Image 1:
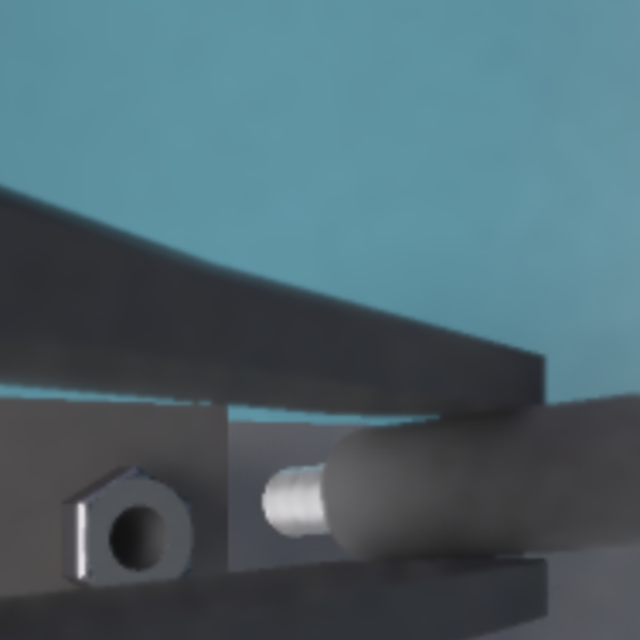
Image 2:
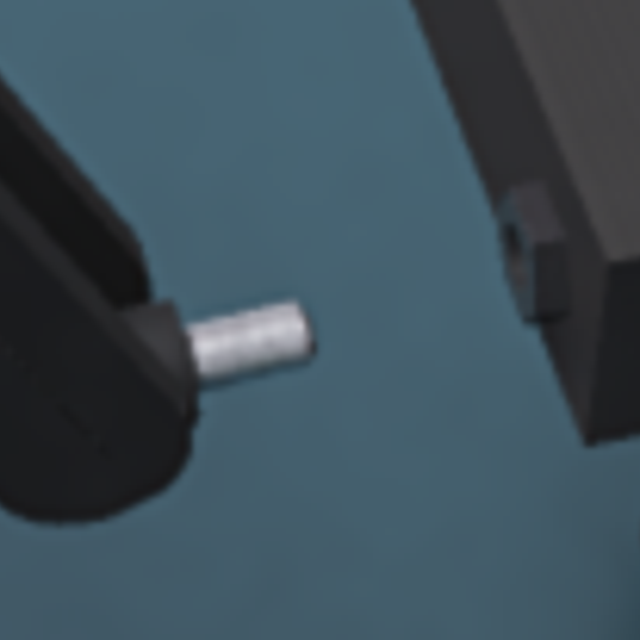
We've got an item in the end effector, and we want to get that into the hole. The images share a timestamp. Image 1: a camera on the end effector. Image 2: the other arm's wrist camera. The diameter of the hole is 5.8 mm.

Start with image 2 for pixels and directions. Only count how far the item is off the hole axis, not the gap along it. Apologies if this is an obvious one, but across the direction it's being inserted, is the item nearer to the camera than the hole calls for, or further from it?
nearer

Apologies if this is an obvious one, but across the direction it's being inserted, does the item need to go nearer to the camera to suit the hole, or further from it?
further

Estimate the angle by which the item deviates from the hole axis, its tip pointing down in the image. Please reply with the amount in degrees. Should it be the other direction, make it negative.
-3

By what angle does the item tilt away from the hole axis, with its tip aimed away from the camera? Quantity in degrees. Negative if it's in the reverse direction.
2

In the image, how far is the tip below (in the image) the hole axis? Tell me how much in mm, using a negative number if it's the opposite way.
3
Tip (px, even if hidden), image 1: (285, 502)
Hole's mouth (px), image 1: (139, 538)
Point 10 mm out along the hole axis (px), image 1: (208, 539)
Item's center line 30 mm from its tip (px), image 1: (553, 478)
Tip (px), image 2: (308, 332)
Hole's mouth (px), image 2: (516, 257)
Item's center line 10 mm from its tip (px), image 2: (194, 359)
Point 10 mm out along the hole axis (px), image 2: (403, 278)
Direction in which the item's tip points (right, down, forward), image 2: [0.96, -0.17, 0.21]
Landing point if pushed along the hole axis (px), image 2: (526, 292)
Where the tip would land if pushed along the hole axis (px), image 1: (148, 503)

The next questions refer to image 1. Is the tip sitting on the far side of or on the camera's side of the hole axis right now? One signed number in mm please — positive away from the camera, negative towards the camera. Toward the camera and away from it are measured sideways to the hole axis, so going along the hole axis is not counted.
1

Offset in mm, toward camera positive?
-1 mm
